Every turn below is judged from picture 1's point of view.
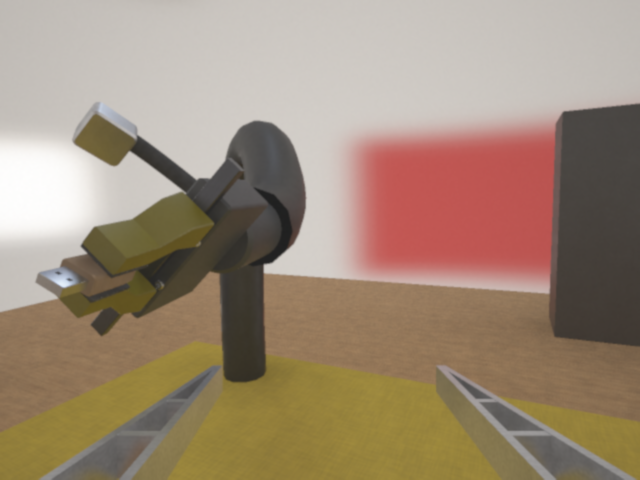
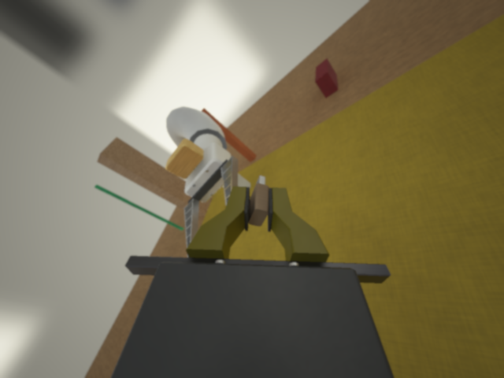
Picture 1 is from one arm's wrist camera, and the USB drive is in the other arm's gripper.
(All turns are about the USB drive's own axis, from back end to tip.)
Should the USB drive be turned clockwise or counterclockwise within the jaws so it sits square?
Clockwise
